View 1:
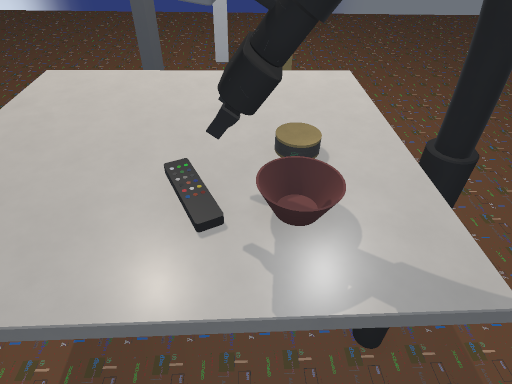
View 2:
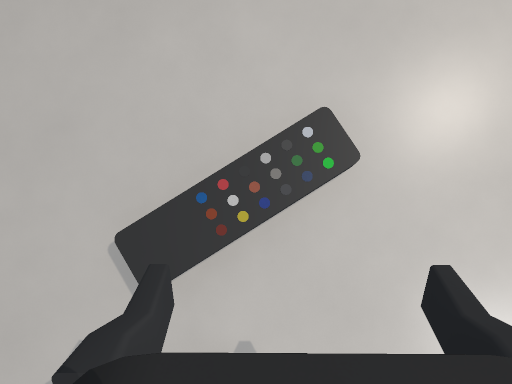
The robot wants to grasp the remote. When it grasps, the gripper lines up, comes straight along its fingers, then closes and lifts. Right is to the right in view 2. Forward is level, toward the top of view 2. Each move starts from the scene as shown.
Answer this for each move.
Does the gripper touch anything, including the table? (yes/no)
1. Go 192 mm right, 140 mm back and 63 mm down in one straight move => no
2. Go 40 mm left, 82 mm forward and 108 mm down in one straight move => yes
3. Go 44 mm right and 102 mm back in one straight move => no
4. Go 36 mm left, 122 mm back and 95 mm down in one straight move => yes
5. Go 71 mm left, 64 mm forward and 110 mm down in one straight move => yes
